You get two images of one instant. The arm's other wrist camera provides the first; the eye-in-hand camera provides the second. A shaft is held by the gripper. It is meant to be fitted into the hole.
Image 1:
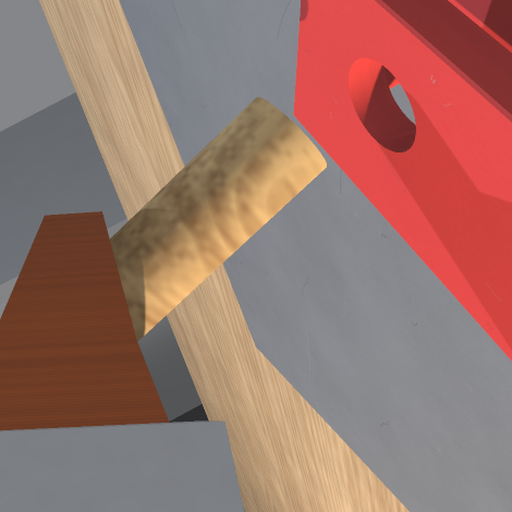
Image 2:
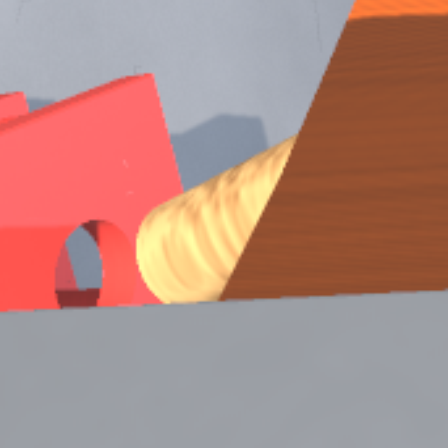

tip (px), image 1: [290, 132]
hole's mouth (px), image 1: [380, 106]
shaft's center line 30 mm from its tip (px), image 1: [149, 266]
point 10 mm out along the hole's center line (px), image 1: [321, 137]
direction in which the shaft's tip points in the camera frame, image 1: [0.71, -0.69, -0.17]
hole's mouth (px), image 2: [97, 276]
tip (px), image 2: [184, 254]
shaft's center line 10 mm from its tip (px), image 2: [228, 234]
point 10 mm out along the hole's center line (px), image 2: [152, 274]
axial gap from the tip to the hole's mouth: 12.7 mm
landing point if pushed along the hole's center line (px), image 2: [114, 257]
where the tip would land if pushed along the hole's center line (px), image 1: [363, 94]

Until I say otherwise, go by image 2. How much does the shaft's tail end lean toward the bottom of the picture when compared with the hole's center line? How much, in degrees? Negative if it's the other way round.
-13

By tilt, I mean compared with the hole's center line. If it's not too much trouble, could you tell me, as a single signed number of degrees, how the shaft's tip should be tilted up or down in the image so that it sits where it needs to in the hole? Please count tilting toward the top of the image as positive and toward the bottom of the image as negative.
+13°

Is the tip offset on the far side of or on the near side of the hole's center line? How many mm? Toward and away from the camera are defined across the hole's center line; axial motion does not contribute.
far side, 3.2 mm

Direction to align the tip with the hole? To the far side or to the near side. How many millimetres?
near side, 3.2 mm

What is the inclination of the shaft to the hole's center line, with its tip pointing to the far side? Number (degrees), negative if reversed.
15

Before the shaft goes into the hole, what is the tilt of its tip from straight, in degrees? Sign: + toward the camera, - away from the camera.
-15°
